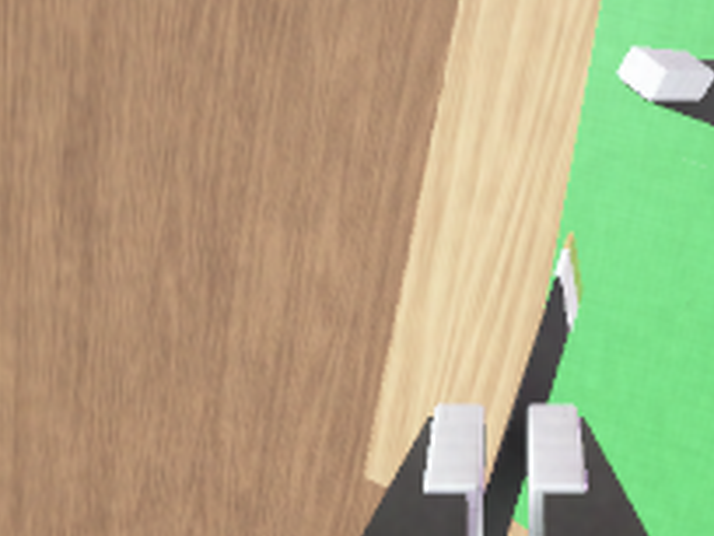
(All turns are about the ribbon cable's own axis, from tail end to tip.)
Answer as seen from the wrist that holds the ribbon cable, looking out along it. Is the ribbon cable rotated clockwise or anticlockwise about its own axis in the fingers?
anticlockwise

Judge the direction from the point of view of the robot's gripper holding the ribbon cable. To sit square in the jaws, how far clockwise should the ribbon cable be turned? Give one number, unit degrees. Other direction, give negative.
9

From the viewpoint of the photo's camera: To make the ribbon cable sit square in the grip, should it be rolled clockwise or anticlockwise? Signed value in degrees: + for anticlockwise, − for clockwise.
-9
